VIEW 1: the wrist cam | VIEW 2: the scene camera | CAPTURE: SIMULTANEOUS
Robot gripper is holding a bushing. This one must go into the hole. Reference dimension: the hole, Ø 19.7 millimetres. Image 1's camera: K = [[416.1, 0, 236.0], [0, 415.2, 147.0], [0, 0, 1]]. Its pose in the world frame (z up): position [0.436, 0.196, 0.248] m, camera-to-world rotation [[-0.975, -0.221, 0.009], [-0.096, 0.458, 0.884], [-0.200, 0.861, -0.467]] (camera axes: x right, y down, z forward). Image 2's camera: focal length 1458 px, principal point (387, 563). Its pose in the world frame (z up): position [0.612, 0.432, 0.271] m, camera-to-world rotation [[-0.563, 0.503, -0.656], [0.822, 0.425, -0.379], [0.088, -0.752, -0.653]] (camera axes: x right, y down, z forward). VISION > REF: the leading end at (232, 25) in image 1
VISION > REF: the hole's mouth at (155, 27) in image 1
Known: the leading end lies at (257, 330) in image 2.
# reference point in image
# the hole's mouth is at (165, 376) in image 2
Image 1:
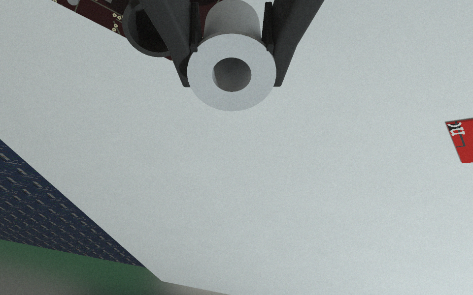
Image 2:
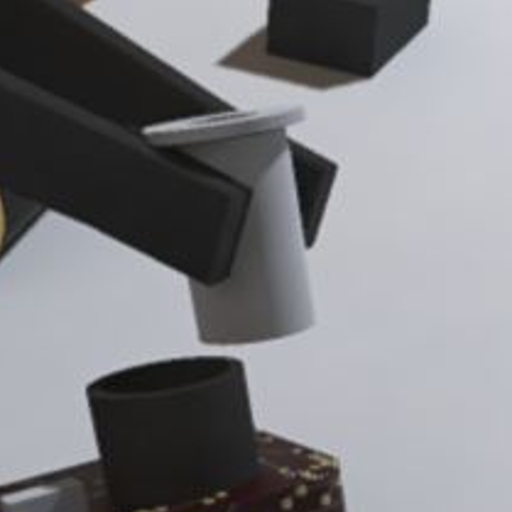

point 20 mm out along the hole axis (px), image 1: (147, 54)
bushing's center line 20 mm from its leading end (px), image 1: (232, 52)
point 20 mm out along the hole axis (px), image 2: (139, 241)
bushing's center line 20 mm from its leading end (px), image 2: (236, 207)
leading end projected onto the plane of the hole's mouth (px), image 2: (258, 331)
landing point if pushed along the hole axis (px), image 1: (232, 25)

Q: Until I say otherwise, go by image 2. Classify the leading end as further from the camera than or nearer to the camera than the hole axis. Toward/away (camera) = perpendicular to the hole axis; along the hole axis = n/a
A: further

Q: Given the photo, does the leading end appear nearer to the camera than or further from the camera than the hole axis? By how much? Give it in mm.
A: 22.7 mm further

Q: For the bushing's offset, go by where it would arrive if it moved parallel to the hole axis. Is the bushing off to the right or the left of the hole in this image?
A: The right

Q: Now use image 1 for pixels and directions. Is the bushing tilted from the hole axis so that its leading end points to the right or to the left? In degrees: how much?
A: 1° right

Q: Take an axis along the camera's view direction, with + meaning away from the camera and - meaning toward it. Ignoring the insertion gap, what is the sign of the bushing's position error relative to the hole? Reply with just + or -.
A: -

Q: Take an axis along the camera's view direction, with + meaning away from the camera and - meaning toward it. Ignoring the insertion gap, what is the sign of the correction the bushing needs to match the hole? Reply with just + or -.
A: +
